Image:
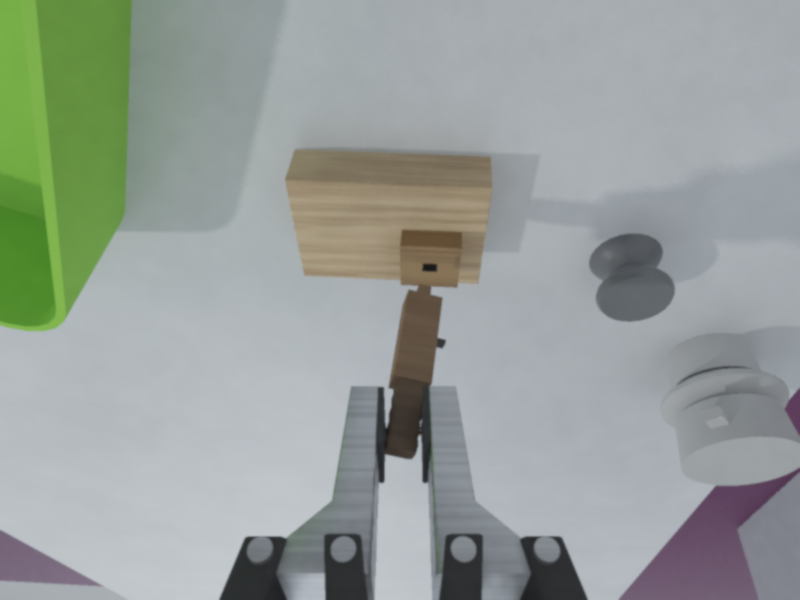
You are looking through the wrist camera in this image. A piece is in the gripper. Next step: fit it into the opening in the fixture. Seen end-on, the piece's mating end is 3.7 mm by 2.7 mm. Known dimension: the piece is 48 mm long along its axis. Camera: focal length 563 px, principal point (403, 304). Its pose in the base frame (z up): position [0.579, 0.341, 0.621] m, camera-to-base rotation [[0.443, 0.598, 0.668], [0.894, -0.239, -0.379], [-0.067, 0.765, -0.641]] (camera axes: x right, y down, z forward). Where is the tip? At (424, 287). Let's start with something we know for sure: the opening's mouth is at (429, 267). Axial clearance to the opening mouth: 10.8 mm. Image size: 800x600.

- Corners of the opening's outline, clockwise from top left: (423, 263), (437, 264), (436, 271), (422, 271)
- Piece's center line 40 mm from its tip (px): (404, 420)
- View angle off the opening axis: 46°
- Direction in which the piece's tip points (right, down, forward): [0.14, -0.82, 0.56]
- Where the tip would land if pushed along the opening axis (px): (425, 260)
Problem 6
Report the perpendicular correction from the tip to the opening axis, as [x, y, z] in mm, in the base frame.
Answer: [3.3, -0.2, 0.0]
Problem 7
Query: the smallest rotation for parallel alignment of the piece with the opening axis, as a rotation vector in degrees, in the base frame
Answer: [-6, -3, 0]
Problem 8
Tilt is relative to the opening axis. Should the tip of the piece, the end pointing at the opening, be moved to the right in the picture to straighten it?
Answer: No
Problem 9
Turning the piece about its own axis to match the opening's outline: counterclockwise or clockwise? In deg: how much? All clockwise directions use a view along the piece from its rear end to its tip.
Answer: Hard to tell from this view: somewhere between 5° clockwise and 23° counterclockwise. I'd look again from closer, or from another side.
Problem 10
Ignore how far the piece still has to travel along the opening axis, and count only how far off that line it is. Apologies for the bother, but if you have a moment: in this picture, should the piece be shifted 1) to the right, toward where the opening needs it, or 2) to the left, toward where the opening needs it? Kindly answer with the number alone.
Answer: 1
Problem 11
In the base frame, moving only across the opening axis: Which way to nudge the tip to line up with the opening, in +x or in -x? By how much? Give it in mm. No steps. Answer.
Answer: +x, 3.3 mm
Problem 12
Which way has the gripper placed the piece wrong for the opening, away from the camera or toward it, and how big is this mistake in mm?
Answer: Toward the camera, 3.1 mm.
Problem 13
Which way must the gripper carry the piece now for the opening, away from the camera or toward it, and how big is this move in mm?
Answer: Away from the camera, 3.1 mm.
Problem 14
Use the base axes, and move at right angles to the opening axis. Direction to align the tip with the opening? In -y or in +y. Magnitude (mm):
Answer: -y, 0.2 mm
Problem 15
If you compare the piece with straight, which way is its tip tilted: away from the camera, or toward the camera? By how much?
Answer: Toward the camera, 6 degrees
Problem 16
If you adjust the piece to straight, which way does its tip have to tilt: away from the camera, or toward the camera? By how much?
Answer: Away from the camera, 6 degrees
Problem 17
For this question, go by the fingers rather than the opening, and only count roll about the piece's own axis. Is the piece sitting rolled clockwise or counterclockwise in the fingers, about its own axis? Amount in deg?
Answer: Can't tell exactly from this view: somewhere between 31° clockwise and 3° clockwise. I'd look again from closer, or from another side.
